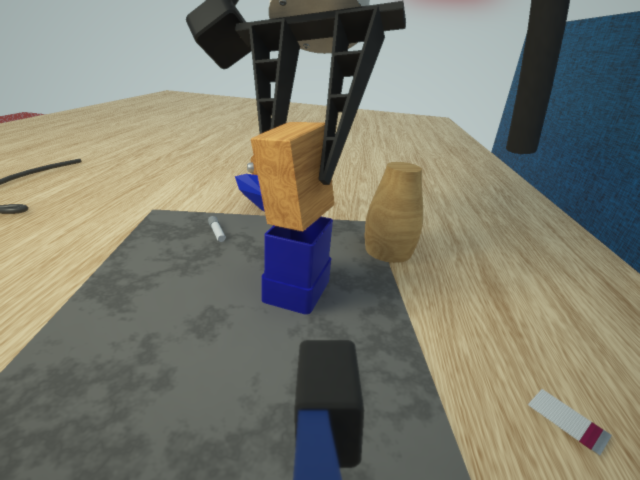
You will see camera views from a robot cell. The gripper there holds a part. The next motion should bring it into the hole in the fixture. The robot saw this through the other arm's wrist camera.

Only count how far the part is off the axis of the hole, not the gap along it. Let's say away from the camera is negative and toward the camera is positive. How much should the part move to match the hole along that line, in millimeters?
-8.2 mm
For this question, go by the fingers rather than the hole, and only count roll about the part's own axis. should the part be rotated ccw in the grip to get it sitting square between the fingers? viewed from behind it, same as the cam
yes
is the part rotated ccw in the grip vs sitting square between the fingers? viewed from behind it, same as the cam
no
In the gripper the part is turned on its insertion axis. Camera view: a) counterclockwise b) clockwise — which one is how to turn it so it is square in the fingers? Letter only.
a
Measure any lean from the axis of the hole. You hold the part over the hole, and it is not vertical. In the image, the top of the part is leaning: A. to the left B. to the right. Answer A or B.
A
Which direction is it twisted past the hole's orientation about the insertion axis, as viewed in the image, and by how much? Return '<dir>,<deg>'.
clockwise,13
